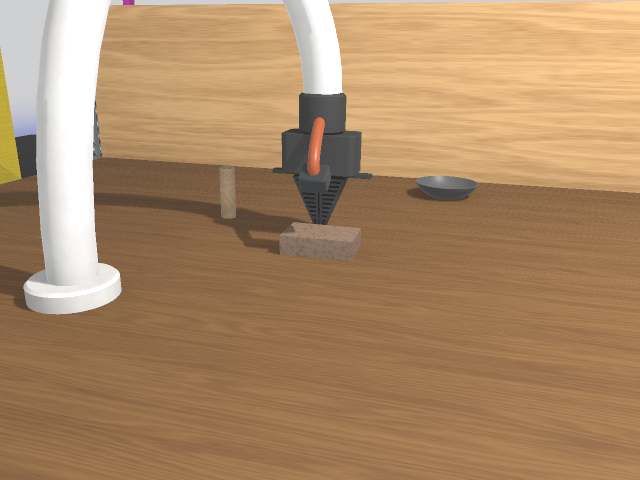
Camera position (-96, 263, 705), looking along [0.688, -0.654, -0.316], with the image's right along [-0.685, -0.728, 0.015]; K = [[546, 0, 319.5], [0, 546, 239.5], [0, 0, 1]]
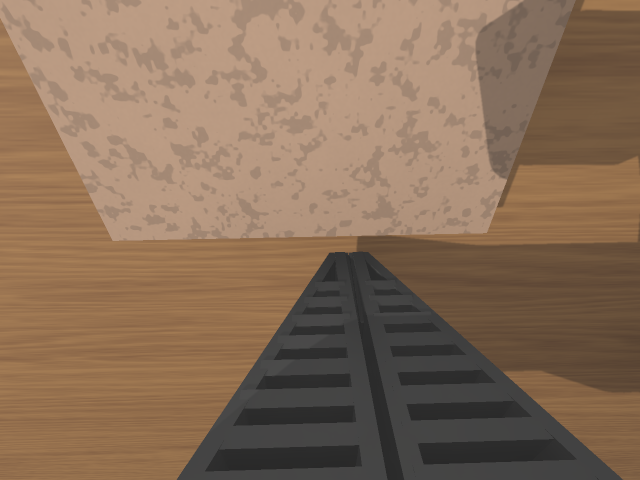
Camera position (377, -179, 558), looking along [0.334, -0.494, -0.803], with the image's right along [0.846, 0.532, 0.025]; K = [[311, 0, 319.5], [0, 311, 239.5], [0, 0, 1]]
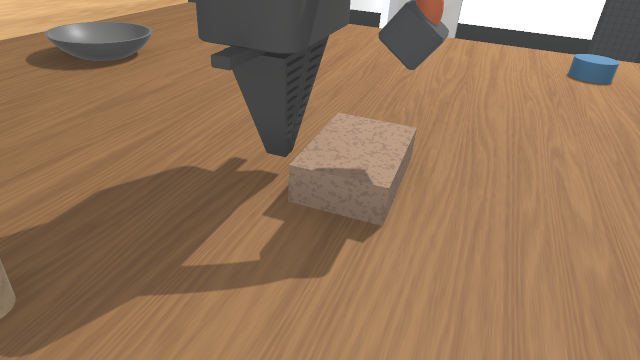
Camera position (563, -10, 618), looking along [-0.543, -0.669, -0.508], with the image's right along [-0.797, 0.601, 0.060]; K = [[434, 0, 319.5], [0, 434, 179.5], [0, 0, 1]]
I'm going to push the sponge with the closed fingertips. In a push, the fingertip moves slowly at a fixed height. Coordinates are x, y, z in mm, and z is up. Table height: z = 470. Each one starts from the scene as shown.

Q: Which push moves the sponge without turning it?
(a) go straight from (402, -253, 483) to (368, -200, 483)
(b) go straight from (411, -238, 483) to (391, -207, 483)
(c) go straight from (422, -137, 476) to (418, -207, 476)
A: (b)
